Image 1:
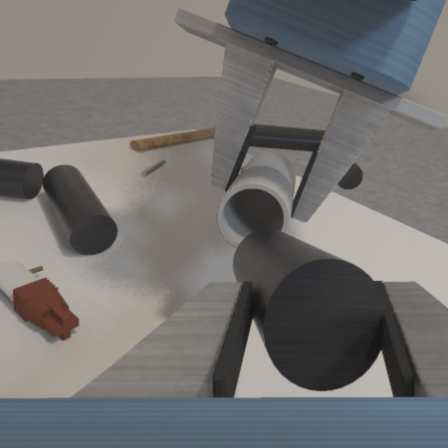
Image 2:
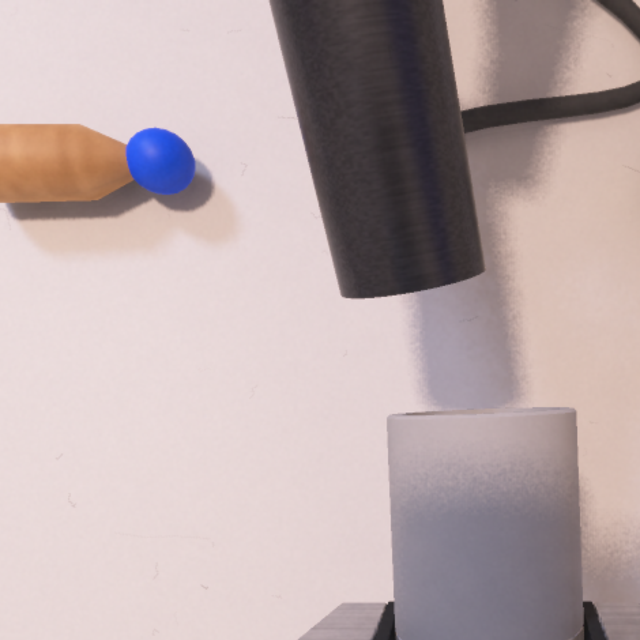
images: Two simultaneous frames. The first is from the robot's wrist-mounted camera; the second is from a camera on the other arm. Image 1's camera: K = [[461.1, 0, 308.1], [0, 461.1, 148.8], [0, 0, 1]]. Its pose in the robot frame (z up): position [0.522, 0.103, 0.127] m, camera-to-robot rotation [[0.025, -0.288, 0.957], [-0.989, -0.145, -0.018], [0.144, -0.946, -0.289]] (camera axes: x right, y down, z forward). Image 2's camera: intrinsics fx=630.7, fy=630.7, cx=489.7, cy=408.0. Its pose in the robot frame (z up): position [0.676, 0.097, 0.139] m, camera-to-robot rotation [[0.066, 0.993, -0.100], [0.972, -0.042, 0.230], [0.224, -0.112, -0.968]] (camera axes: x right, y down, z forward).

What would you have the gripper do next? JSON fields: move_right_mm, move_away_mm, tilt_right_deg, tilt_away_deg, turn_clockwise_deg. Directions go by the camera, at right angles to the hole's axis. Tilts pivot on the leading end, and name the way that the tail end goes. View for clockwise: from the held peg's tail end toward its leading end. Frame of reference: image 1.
{"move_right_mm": -8.7, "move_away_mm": -5.9, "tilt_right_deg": -9, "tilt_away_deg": 18, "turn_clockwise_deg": 0}
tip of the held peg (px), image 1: (267, 262)
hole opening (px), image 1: (253, 218)
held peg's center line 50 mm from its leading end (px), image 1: (301, 298)
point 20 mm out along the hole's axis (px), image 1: (244, 238)
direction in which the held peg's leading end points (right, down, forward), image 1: [-0.23, 0.09, 0.97]
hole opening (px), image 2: (481, 411)
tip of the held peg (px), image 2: (413, 280)
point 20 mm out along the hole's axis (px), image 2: (476, 263)
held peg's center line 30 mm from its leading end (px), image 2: (366, 46)
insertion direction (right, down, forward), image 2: [0.04, 1.00, 0.02]
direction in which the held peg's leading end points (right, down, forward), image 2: [0.16, 0.92, 0.35]
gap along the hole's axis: 19 mm
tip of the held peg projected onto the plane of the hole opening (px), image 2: (419, 412)
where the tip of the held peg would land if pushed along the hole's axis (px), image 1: (272, 240)
